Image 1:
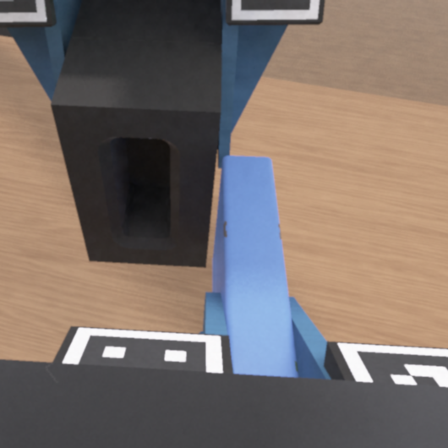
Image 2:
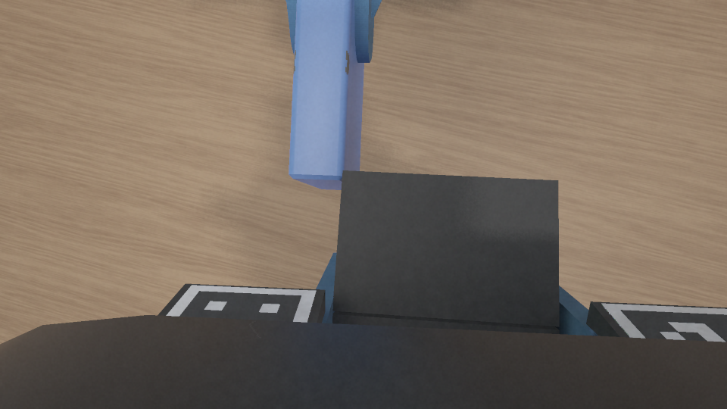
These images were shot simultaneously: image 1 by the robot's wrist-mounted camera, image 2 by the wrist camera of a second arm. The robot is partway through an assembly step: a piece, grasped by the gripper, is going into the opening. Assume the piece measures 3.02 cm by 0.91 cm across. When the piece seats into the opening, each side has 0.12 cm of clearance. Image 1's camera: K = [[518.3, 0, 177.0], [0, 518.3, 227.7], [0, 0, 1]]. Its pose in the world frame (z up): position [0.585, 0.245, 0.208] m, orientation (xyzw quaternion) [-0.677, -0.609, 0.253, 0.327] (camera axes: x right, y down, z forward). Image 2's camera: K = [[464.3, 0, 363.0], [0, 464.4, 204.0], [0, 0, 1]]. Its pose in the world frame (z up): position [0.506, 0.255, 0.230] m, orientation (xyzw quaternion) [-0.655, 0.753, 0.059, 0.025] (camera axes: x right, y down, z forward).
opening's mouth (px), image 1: (142, 201)
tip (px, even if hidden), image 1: (239, 213)
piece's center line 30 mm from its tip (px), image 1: (245, 341)
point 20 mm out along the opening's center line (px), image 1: (131, 284)
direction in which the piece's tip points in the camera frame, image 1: [0.05, -0.72, 0.69]
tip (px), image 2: (329, 185)
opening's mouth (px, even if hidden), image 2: (433, 205)
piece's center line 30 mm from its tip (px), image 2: (335, 30)
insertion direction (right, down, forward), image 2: [-0.06, 0.98, -0.17]
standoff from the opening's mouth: 2.7 mm
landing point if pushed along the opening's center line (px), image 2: (328, 199)
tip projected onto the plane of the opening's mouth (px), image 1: (239, 202)

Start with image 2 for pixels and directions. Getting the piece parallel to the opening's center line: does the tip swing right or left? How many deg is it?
left, 1°

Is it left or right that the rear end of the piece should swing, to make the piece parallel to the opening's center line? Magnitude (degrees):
right, 1°

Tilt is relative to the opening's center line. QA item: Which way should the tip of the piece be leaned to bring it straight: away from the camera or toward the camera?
The tip should be leaned 8° toward the camera.

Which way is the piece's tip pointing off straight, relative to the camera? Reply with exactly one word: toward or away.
away
